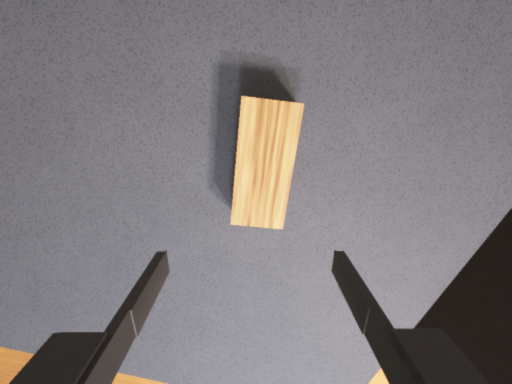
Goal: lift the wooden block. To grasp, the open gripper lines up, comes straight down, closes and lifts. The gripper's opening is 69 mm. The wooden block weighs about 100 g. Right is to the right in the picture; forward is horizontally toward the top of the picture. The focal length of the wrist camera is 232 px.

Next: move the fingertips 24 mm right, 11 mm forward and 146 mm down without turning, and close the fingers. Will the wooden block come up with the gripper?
No.
